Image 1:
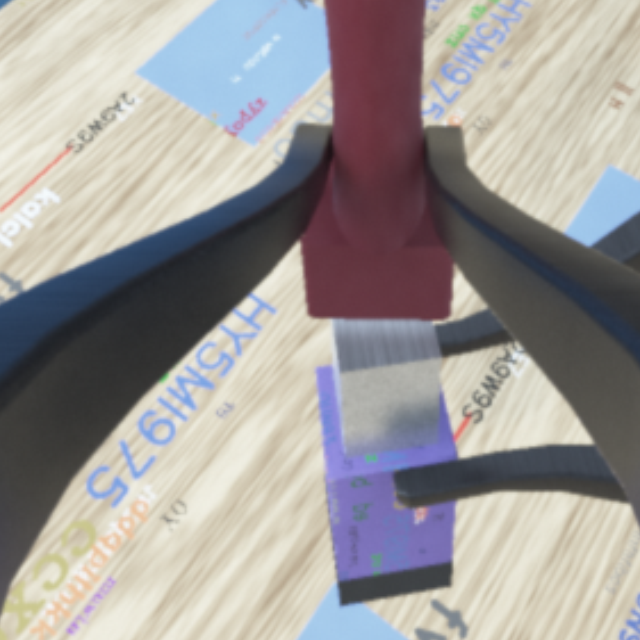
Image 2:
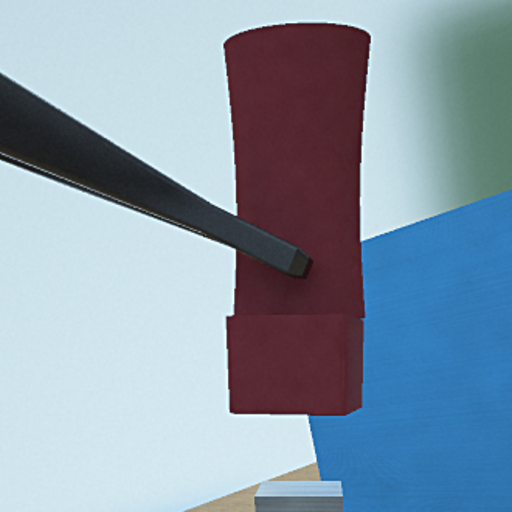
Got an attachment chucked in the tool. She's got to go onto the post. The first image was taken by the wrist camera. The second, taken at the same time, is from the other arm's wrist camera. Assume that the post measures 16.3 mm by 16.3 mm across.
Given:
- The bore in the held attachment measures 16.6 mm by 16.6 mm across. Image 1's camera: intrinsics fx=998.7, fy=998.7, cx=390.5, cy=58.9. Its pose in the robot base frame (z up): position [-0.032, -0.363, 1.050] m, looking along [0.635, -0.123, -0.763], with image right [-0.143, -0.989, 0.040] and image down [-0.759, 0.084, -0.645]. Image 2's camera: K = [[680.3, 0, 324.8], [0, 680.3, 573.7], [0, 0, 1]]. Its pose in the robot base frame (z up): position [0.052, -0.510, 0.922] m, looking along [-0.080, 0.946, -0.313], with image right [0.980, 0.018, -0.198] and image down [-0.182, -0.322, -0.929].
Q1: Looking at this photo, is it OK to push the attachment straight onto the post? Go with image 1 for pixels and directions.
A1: No. Roll the attachment 11 degrees anticlockwise, as seen from its rear end. Then guide it straight on.

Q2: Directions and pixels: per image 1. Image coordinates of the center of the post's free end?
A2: [382, 322]

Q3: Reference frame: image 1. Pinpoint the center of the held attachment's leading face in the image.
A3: [381, 263]

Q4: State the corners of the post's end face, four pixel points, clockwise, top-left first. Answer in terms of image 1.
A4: [327, 290], [422, 277], [441, 357], [339, 372]

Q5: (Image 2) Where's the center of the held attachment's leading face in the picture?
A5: [299, 410]

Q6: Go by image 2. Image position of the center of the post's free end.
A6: [300, 488]

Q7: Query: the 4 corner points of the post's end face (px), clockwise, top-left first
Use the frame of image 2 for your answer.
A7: [262, 480], [340, 480], [342, 496], [254, 496]

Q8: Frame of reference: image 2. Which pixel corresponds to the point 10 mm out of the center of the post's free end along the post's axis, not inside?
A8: [299, 436]

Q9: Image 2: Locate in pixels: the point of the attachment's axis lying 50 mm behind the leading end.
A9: [296, 103]

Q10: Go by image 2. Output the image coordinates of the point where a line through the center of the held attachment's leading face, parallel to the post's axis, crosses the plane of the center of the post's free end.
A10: [300, 488]

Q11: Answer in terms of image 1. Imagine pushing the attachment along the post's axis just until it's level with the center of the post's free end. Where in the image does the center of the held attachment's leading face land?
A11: [382, 322]
